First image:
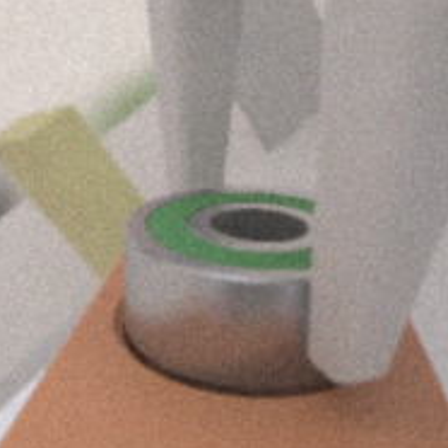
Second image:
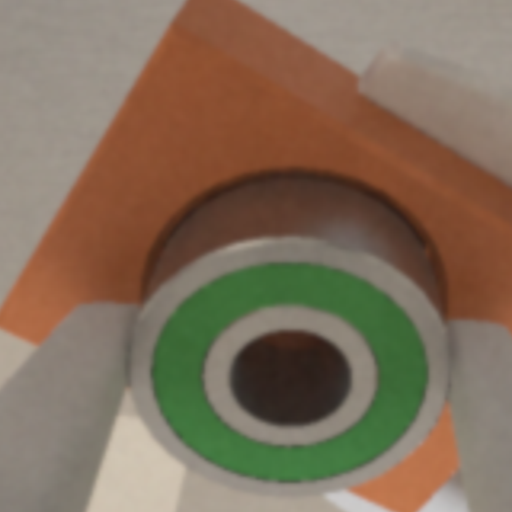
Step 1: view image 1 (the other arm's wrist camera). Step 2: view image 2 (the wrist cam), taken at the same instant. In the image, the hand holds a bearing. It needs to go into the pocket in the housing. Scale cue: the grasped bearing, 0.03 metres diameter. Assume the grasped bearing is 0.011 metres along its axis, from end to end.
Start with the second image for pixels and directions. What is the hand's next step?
It's lined up and straight, so push it straight in.
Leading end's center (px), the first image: (253, 313)
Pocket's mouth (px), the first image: (253, 314)
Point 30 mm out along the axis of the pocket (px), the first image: (272, 52)
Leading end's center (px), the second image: (295, 306)
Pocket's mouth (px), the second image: (295, 305)
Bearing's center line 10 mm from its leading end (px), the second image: (291, 370)
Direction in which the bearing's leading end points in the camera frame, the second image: [-0.03, -0.38, 0.92]
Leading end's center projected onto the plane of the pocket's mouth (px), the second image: (295, 305)
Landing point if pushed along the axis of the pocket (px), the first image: (253, 314)
